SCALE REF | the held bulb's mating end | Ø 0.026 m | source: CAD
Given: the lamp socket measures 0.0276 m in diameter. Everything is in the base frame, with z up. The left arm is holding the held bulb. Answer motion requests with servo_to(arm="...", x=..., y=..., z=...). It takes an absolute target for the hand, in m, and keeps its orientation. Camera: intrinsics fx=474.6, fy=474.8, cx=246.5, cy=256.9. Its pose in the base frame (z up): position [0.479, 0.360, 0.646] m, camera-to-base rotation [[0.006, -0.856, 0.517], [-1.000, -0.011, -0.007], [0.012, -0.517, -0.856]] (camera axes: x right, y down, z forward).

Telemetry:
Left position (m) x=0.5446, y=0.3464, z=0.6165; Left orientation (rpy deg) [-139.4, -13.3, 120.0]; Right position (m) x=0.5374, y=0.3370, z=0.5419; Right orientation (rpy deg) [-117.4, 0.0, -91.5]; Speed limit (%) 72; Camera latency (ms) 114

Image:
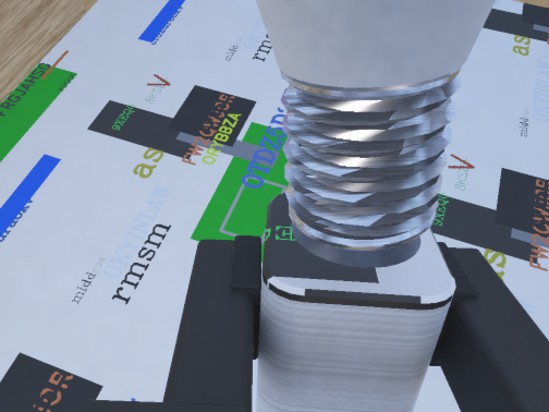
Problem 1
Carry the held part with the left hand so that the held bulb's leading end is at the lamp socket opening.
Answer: servo_to(arm="left", x=0.5523, y=0.3427, z=0.5989)
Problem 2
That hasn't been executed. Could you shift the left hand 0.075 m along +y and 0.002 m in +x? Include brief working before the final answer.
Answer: Now at x=0.5446, y=0.3464, z=0.6165
Move by x=0.0020, y=0.0750, z=0.0000
x: 0.5446 + 0.0020 = 0.5466
y: 0.3464 + 0.0750 = 0.4214
z: 0.6165 + 0.0000 = 0.6165
=> servo_to(arm="left", x=0.5466, y=0.4214, z=0.6165)
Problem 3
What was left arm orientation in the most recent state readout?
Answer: [-139.4, -13.3, 120.0]
